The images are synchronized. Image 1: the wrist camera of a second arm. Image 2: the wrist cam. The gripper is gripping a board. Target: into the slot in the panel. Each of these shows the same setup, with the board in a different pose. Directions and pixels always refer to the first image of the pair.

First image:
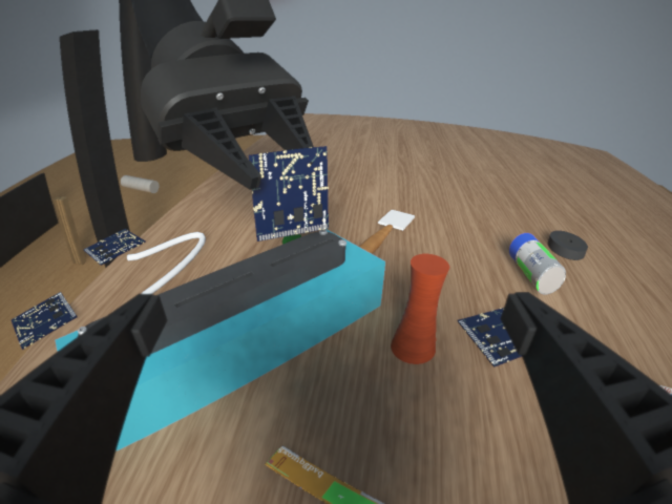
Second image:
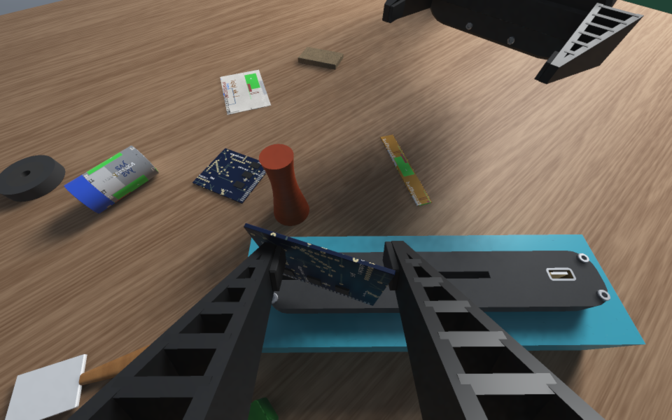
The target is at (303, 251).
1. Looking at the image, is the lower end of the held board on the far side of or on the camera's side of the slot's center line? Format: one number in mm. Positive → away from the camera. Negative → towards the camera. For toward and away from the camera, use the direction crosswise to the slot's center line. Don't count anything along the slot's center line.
6.9

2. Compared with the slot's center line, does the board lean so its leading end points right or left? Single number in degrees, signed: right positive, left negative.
2

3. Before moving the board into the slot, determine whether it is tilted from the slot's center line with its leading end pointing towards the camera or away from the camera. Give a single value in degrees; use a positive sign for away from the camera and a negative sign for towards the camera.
-3

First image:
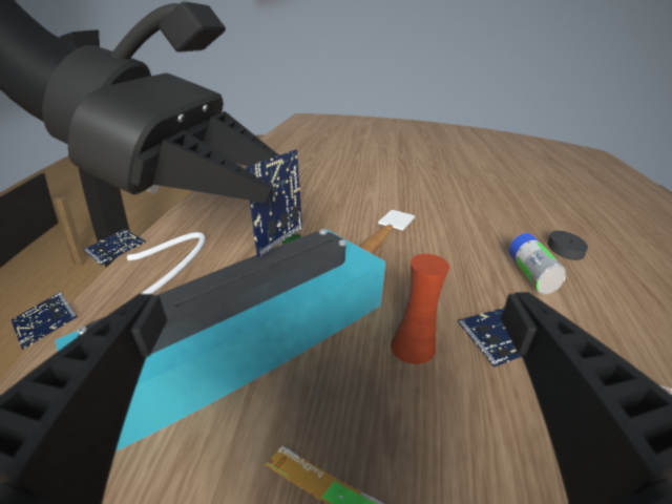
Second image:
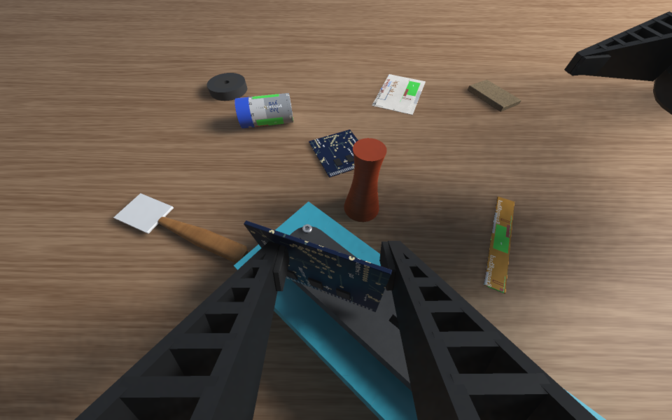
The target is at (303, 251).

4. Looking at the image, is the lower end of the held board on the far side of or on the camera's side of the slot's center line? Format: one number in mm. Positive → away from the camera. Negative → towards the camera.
5.3

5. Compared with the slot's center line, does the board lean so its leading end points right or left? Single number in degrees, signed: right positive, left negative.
2

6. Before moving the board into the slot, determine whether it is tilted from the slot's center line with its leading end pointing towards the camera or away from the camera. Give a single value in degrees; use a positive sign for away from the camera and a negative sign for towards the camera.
-4

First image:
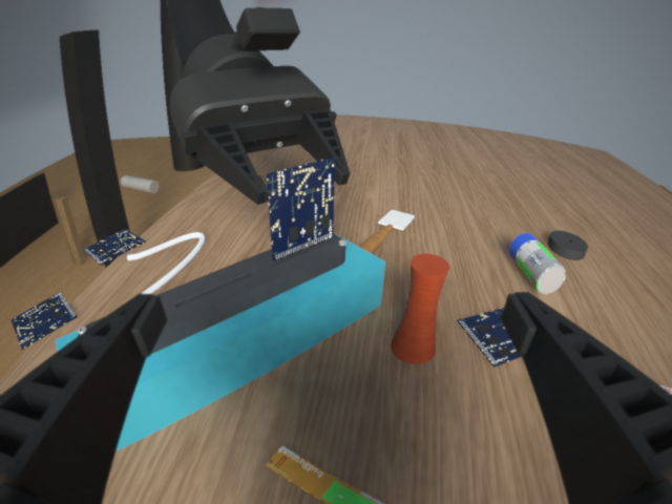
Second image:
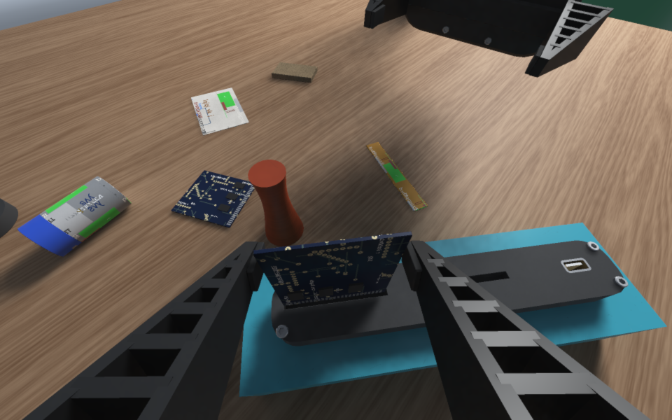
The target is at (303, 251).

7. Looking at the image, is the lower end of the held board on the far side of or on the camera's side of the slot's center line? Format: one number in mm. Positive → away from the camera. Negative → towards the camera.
0.5

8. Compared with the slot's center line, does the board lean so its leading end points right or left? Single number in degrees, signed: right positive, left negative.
0

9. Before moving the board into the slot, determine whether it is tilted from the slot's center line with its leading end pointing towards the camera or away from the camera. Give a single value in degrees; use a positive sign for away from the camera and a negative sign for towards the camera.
0

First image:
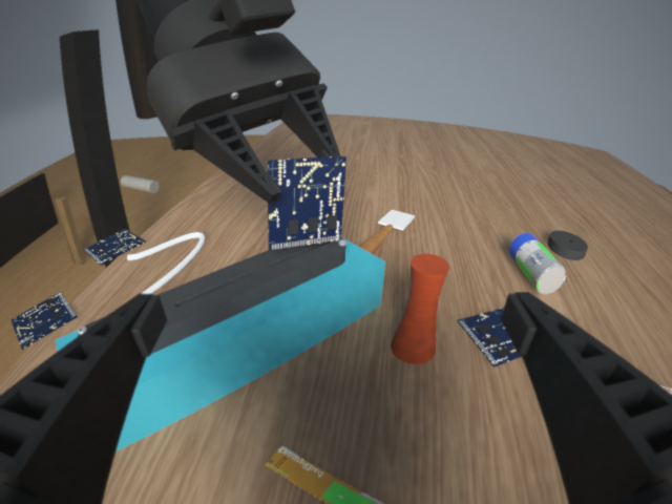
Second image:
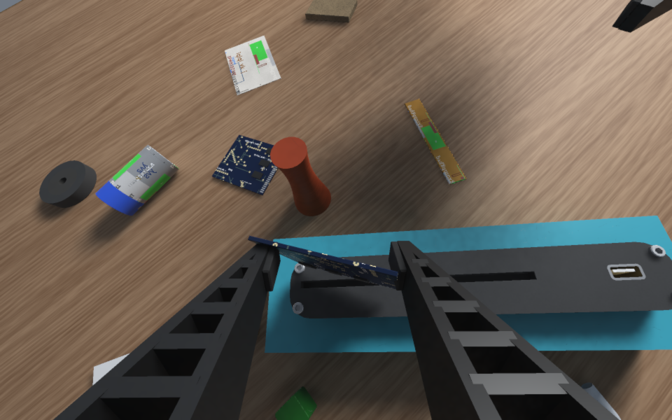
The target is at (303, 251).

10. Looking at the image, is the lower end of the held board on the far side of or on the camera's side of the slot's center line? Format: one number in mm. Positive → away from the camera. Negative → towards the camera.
-2.8

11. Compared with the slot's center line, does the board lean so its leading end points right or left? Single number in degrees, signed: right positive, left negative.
-2

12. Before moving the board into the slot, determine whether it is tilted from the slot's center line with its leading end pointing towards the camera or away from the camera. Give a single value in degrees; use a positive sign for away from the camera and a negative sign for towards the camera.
-4

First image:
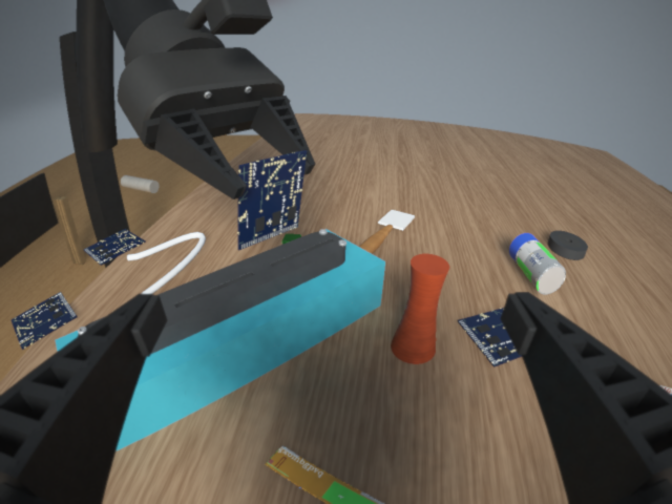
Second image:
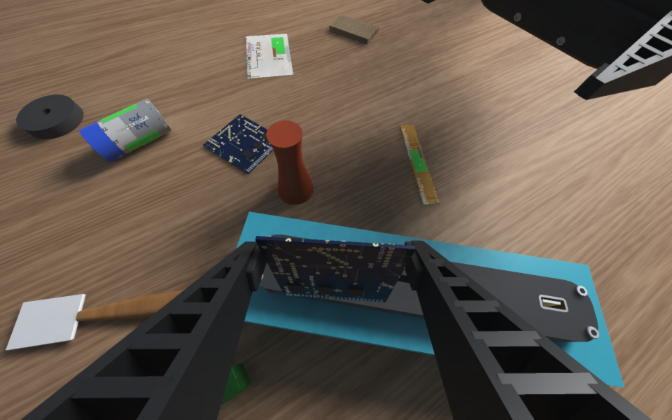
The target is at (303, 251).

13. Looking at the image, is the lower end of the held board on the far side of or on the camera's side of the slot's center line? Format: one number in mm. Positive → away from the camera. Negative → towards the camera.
5.7

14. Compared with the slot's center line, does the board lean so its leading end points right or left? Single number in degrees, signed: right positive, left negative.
-7

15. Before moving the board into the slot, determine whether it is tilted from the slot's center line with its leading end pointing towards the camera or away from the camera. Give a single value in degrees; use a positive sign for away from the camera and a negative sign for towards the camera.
5
